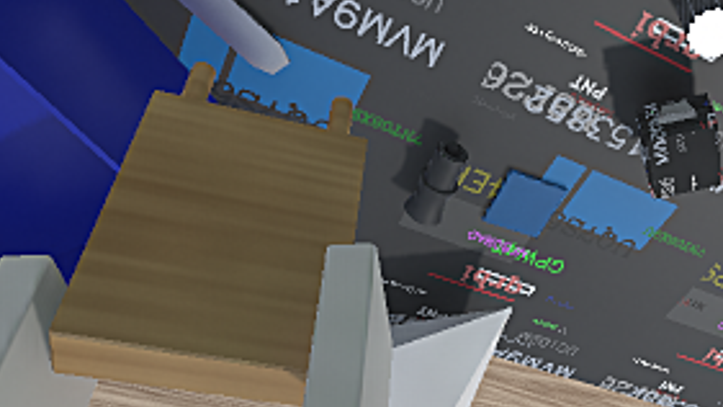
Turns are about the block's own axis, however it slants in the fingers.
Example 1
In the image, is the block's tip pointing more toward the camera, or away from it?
Away
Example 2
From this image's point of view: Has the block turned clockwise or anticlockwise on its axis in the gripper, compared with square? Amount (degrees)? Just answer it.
18 degrees clockwise
